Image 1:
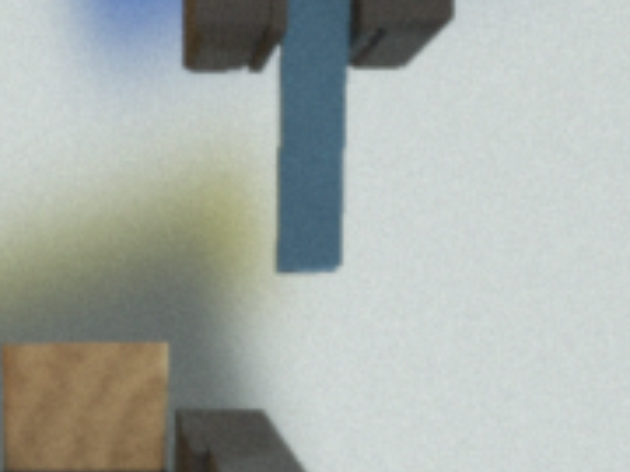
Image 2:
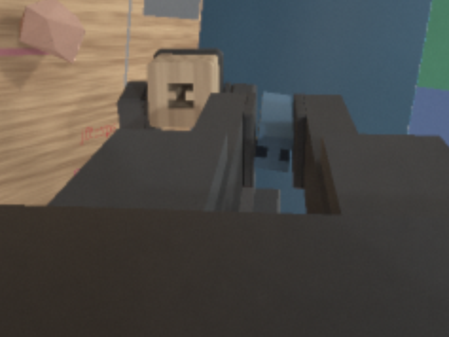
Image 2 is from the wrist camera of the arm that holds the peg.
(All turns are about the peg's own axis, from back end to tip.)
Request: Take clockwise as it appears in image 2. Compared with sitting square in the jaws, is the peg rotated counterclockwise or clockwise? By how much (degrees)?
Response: Clockwise, 7.6°
